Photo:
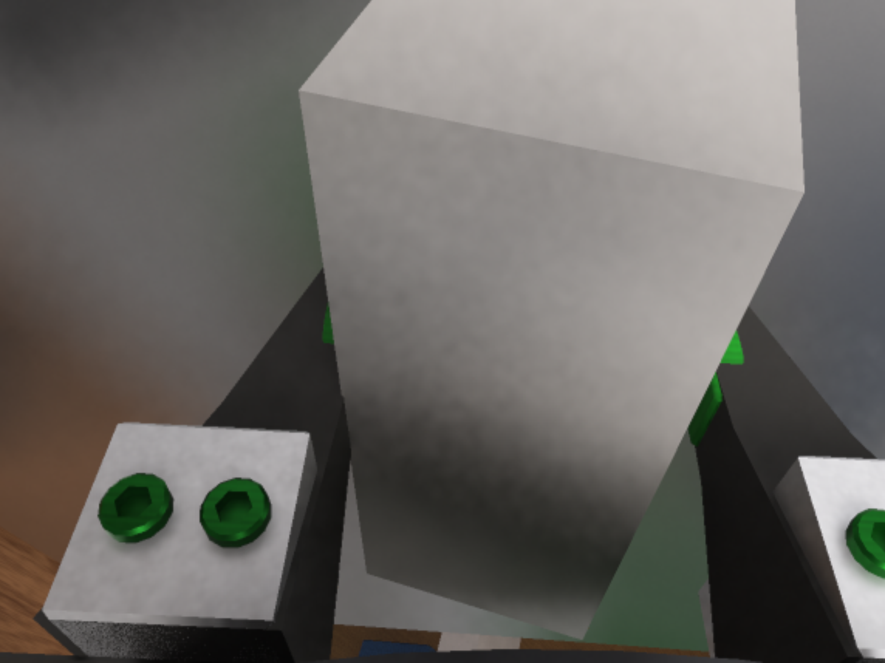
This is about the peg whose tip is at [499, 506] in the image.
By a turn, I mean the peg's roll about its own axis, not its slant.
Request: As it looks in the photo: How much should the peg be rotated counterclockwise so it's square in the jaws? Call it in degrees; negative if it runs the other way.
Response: 14

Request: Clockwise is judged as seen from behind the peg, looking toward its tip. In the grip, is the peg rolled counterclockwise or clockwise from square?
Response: Clockwise

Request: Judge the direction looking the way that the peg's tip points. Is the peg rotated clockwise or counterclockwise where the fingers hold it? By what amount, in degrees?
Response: Clockwise, 14°

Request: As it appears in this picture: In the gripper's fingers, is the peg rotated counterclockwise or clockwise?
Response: Clockwise
